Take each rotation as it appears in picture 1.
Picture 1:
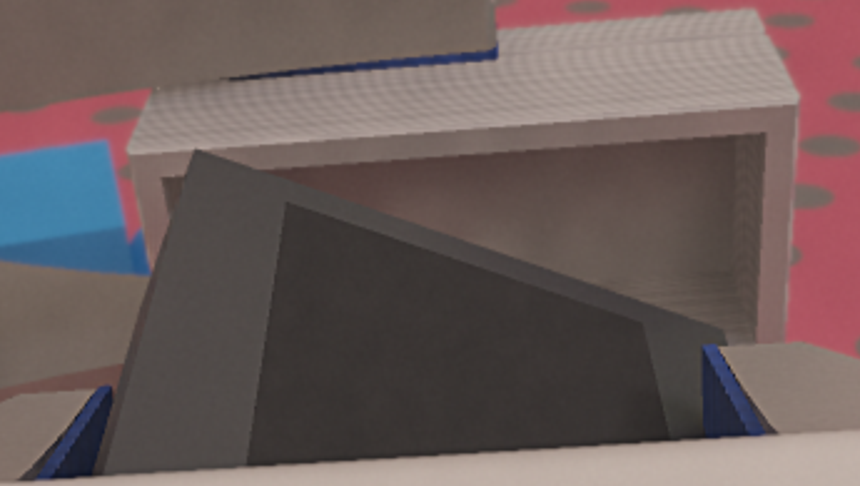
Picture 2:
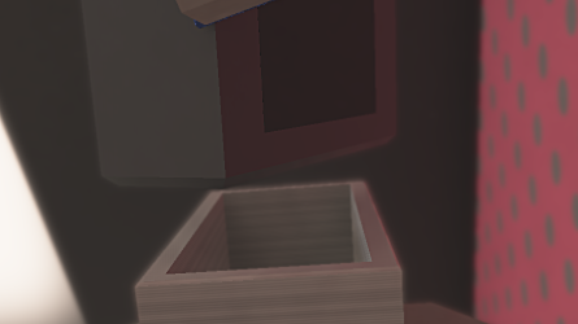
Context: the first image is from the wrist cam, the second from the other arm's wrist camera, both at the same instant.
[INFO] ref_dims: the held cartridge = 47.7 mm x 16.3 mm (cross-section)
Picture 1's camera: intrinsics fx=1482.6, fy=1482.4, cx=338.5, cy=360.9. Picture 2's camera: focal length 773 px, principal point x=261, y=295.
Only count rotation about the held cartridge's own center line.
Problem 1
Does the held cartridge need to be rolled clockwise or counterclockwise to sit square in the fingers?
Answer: counterclockwise
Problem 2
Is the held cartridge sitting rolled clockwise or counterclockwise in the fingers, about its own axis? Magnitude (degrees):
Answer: 26° clockwise
